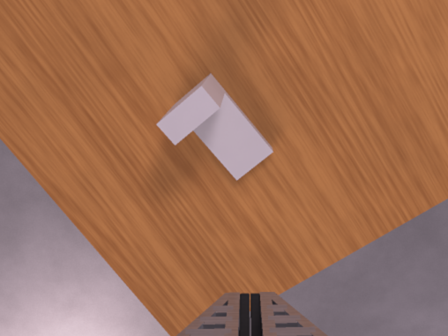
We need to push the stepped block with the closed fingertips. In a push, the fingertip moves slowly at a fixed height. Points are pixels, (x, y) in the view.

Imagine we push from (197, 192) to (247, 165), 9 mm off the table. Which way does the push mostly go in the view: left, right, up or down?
right

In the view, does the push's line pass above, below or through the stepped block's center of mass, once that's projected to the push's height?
Below it

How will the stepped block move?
It slides, and turns counterclockwise by about 25° (seen from above).
